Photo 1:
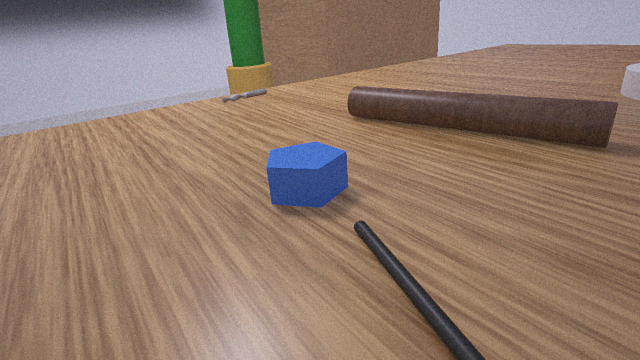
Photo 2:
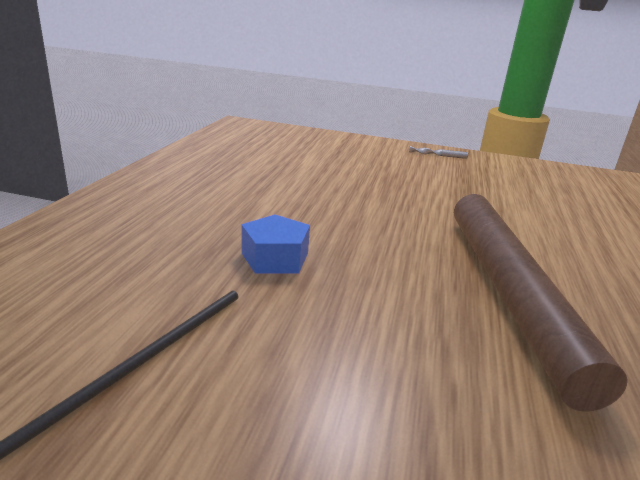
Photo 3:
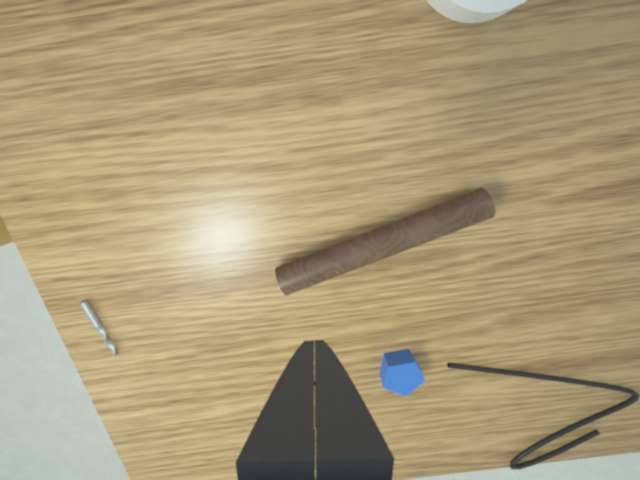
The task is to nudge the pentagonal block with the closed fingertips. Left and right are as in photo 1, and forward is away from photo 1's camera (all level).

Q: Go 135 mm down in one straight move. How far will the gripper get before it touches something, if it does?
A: All the way
